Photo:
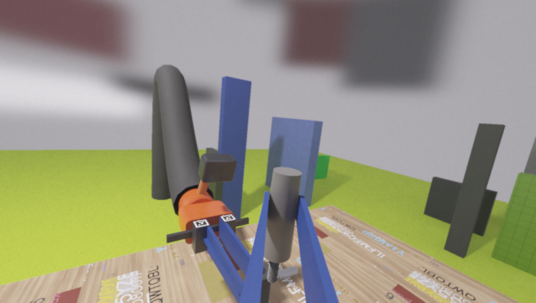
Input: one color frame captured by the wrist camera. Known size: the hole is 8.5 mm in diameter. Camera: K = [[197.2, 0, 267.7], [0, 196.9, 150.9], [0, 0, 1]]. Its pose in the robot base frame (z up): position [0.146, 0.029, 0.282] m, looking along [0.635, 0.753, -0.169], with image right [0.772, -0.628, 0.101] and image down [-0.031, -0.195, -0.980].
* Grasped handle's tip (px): (271, 279)
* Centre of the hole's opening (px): (261, 270)
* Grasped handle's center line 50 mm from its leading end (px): (280, 220)
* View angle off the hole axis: 49 degrees
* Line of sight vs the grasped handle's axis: 47 degrees
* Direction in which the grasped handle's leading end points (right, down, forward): [-0.12, 0.97, 0.19]
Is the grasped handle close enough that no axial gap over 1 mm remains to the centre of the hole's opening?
Yes
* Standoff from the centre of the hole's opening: 0.3 mm
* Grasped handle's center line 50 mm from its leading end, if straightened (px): (279, 219)
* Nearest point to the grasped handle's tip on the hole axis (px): (261, 270)
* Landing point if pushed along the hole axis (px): (271, 279)
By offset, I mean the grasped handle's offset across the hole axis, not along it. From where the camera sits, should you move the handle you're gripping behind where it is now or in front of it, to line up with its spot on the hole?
Behind
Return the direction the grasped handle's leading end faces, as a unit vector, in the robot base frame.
[0.00, 0.03, -1.00]
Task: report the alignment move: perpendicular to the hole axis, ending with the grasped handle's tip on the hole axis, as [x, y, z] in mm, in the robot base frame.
[-1.8, 11.6, 0.0]
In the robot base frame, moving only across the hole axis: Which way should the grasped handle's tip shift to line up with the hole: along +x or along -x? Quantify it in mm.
-x, 1.8 mm
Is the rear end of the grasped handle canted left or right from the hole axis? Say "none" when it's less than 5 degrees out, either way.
none
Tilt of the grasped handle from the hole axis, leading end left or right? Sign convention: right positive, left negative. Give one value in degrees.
-1
